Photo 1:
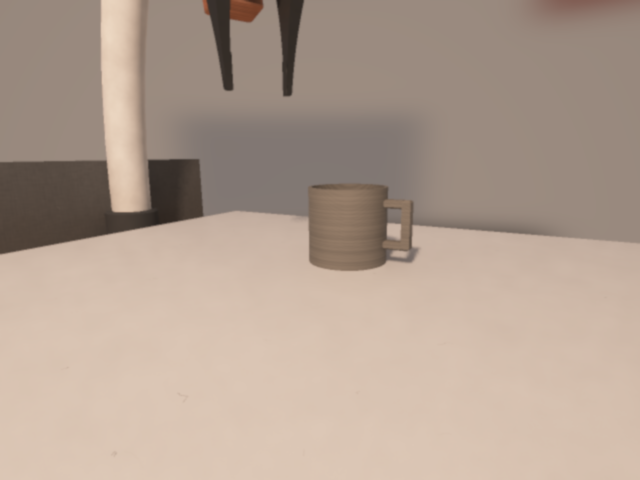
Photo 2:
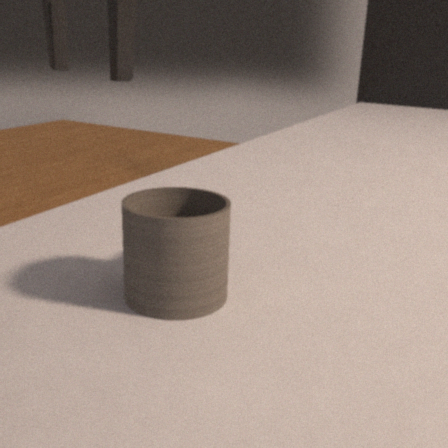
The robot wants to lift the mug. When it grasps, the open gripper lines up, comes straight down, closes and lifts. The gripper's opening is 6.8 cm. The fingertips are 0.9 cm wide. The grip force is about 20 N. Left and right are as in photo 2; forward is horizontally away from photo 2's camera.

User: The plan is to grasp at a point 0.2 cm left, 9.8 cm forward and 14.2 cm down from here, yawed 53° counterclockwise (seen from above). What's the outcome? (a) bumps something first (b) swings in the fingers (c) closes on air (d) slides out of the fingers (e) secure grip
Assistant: e
